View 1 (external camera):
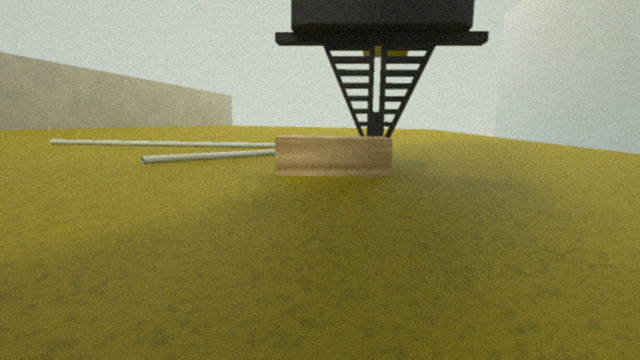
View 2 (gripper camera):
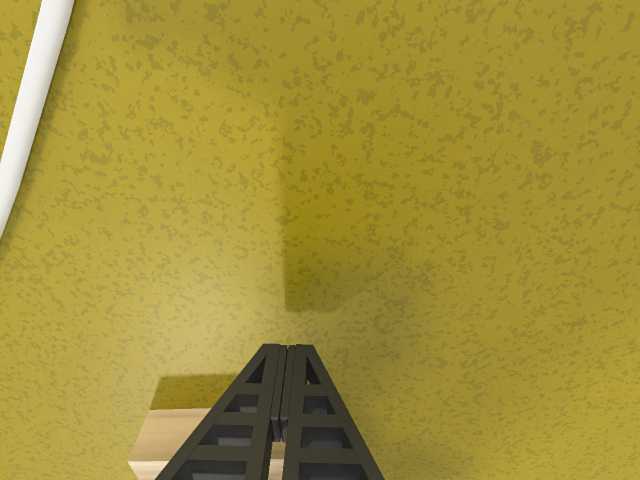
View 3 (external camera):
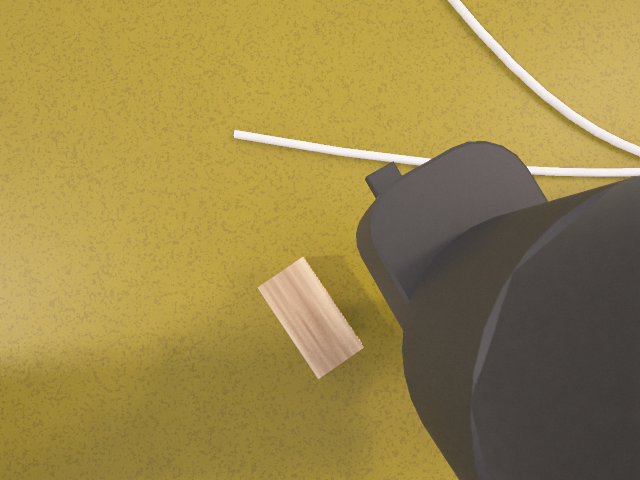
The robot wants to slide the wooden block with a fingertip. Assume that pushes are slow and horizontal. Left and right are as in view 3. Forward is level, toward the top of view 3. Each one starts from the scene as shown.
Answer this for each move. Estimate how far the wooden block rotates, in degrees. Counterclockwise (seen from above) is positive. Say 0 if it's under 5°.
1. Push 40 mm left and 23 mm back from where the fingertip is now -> -25
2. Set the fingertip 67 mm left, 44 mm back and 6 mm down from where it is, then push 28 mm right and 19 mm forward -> 32
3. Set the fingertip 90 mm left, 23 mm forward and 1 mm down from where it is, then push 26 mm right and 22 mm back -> 0
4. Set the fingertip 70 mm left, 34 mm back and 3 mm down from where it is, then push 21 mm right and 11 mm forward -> 19
